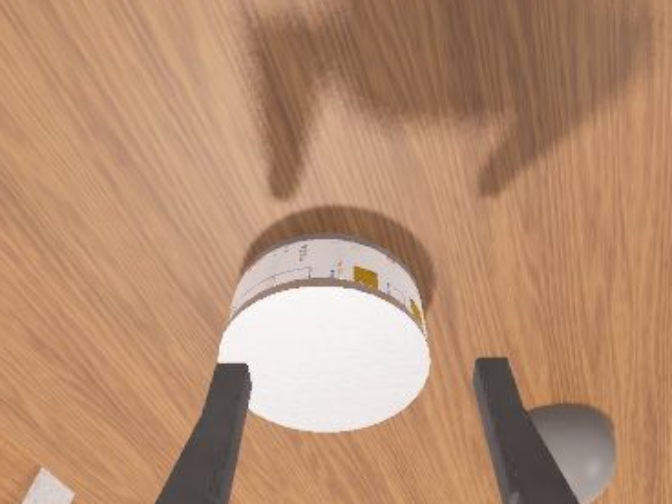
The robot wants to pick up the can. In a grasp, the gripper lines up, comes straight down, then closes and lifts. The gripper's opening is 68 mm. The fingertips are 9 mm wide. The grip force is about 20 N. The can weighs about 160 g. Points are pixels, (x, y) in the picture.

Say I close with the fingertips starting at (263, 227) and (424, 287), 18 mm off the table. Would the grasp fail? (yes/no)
yes
